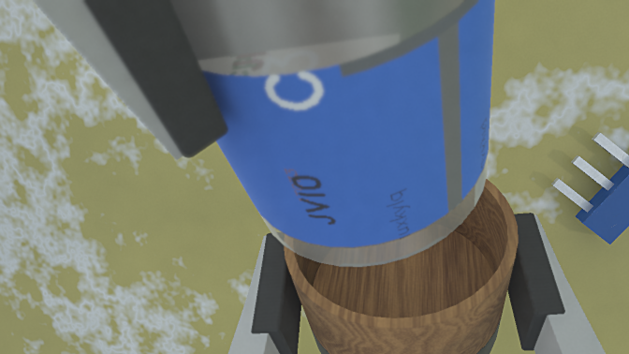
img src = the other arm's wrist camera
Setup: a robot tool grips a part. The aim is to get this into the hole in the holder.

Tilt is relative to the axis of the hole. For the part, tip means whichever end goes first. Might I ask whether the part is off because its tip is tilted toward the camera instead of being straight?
No
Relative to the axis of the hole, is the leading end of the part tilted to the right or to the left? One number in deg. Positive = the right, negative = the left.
+5
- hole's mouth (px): [398, 227]
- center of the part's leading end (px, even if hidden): [370, 174]
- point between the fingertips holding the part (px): [328, 6]
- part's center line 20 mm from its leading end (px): [353, 107]
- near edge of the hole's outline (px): [408, 317]
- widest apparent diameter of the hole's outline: 214 px
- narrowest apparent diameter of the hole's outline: 158 px
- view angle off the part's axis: 45 deg
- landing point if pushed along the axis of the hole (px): [376, 229]
